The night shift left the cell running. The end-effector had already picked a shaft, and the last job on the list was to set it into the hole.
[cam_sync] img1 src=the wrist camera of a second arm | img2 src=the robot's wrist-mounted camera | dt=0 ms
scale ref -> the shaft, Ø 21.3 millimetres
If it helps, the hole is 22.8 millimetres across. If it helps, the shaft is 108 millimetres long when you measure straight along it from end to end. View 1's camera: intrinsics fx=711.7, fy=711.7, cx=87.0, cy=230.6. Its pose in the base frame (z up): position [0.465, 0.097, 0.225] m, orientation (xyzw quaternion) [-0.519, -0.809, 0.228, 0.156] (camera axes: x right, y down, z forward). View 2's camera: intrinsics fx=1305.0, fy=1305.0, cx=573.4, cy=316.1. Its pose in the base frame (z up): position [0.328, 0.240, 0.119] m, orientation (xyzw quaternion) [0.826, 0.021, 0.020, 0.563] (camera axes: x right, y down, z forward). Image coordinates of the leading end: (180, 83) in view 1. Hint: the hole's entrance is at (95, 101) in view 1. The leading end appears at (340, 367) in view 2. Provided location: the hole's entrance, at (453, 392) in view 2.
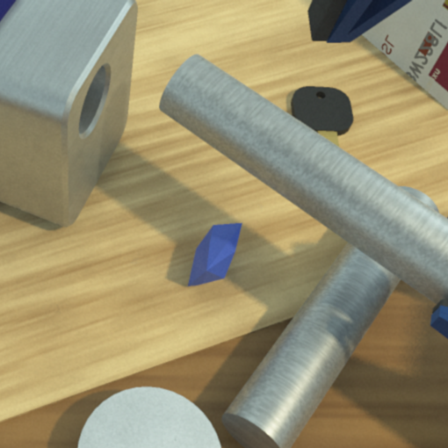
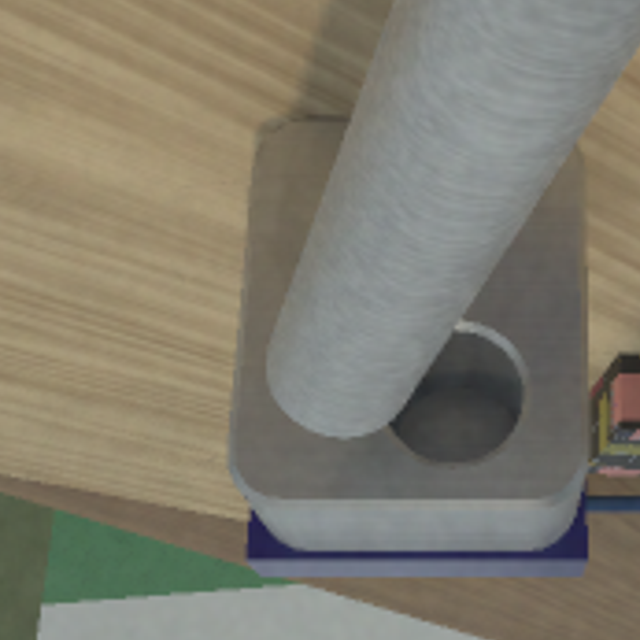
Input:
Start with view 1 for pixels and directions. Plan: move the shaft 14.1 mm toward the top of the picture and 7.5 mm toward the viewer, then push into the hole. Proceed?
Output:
Not yet. That move goes the wrong way. Swing the shaft's tail end 15° toward the top of the picture and 8° away from the viewer, pivoting on its leading end. Move the shaft 14.1 mm toward the bottom of the picture and 7.5 mm toward the viewer. Then push it straight in.
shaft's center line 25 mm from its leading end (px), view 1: (243, 126)
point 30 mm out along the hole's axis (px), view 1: (182, 132)
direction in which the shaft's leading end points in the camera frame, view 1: [-0.75, -0.60, 0.28]
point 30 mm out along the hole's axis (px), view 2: (447, 326)
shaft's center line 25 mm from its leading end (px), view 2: (377, 294)
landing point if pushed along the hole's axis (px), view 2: (355, 414)
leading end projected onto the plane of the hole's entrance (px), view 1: (114, 61)
